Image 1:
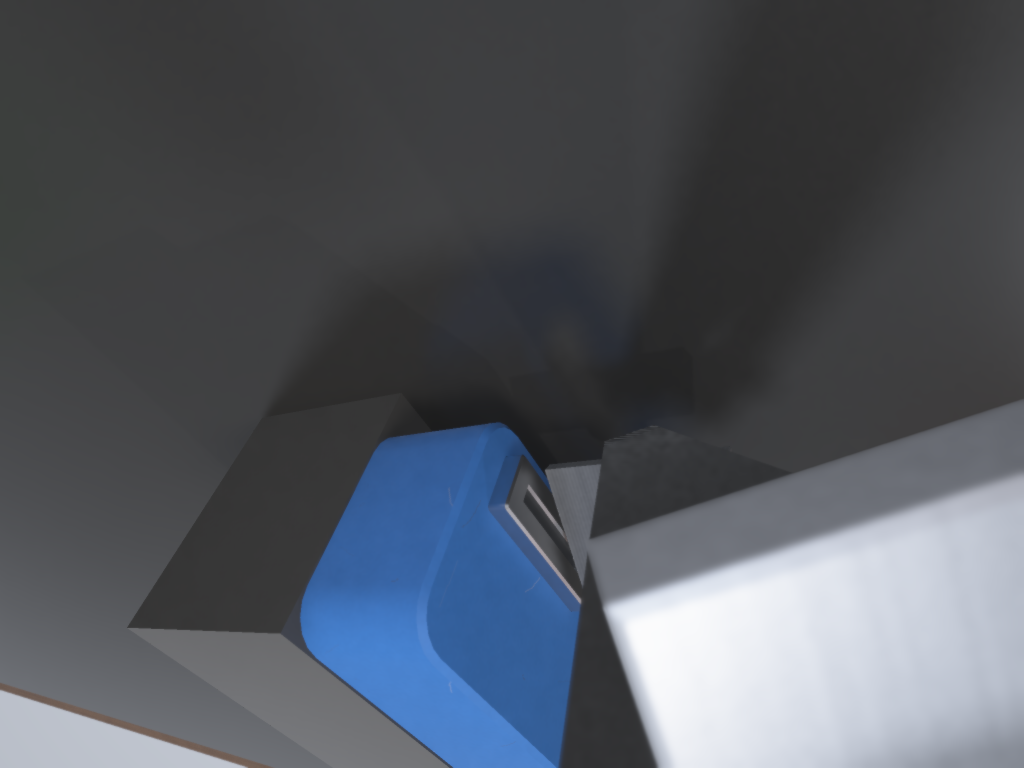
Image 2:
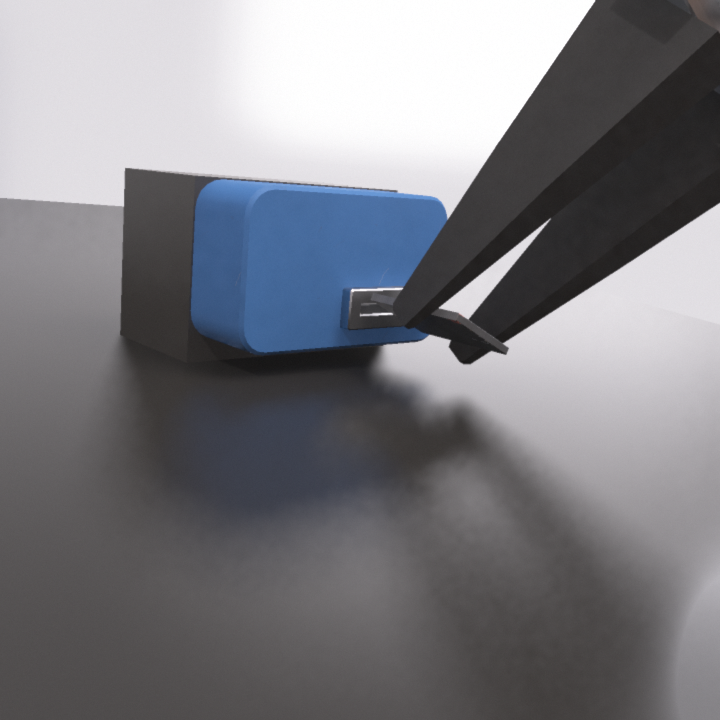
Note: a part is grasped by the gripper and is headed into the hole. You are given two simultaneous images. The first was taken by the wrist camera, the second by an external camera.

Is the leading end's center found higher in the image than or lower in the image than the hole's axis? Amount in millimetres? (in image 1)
1.3 mm higher

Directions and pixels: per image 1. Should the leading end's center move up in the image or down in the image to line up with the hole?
Down

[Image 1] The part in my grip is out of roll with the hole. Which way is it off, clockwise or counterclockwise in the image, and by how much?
Clockwise, by 25.7°.

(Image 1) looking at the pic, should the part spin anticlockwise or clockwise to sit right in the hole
anticlockwise

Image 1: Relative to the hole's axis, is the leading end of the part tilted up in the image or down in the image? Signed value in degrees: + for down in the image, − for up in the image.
0.0

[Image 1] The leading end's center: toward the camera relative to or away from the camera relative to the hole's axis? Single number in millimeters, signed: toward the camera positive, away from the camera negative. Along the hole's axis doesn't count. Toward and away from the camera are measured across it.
-0.4
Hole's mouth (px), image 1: (558, 536)
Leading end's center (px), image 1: (566, 528)
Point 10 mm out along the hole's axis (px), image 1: (609, 533)
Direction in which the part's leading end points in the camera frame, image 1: [-0.84, 0.15, 0.52]
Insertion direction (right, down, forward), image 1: [-0.84, 0.15, 0.52]
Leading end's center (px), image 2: (398, 313)
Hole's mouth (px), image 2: (394, 308)
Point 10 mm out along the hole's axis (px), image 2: (418, 314)
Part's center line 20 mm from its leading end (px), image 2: (449, 326)
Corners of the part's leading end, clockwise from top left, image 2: (373, 292), (424, 326), (421, 332), (370, 299)
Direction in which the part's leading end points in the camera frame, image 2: [-0.66, -0.21, 0.73]
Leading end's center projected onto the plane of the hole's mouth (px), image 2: (394, 312)
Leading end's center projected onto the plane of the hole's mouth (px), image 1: (559, 528)
